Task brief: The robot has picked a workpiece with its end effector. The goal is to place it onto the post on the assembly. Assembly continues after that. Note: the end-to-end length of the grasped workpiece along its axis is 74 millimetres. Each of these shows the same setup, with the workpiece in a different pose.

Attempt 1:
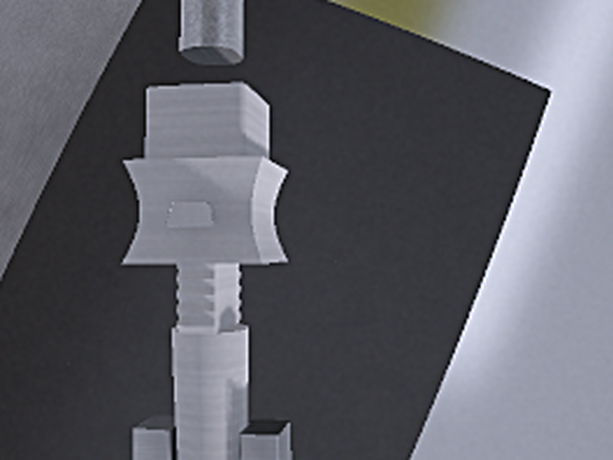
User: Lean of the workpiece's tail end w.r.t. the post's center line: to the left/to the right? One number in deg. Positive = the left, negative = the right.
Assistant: 0
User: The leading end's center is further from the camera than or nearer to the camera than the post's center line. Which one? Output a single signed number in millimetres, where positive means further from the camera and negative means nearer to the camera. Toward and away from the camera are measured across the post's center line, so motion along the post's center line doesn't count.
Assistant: 0

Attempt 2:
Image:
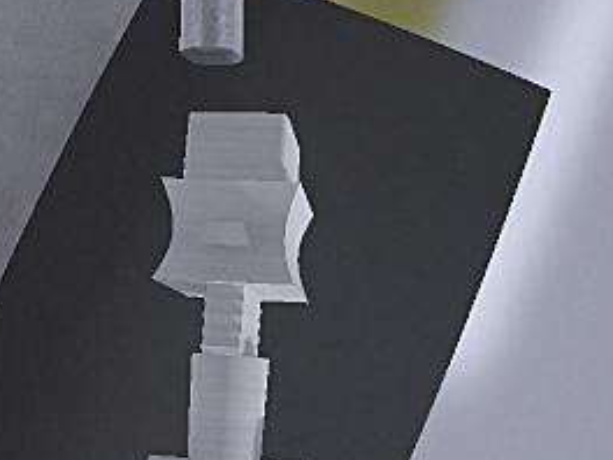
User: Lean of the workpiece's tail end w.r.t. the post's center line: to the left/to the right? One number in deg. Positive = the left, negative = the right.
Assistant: +4
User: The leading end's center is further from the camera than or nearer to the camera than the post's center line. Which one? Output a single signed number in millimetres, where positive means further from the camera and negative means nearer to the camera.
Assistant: +6
